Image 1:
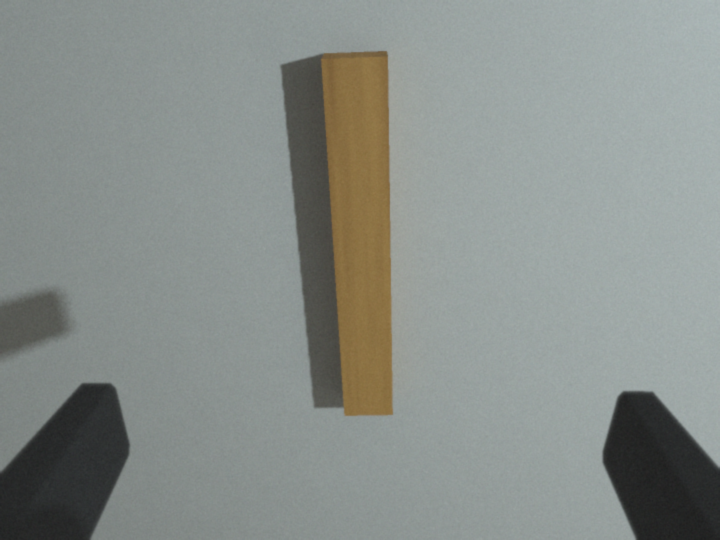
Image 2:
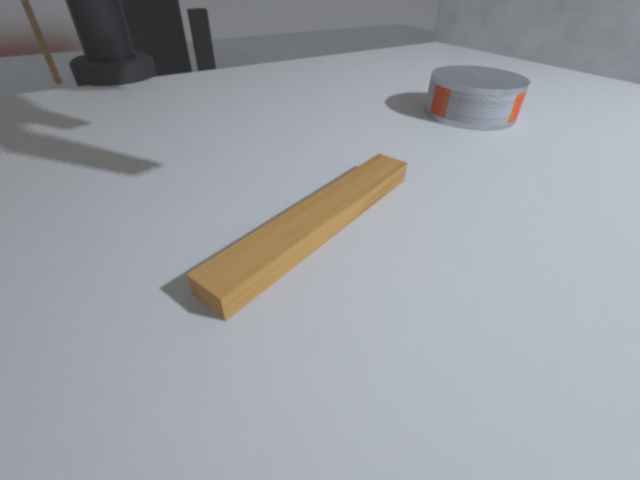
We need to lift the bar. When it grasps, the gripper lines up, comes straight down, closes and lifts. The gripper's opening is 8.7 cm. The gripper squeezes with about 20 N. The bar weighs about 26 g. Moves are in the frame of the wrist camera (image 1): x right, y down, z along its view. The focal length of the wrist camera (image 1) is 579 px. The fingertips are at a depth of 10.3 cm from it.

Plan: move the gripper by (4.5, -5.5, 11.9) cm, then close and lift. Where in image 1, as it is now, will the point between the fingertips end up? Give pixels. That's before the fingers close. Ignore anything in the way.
(478, 197)

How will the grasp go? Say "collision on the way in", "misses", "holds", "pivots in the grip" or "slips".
collision on the way in

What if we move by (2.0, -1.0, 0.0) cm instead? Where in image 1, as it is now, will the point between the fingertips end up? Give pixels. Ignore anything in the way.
(475, 366)

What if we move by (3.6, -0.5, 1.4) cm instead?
(539, 378)

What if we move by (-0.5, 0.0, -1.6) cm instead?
(333, 448)

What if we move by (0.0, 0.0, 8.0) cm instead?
(362, 355)

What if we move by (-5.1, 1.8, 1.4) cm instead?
(115, 493)
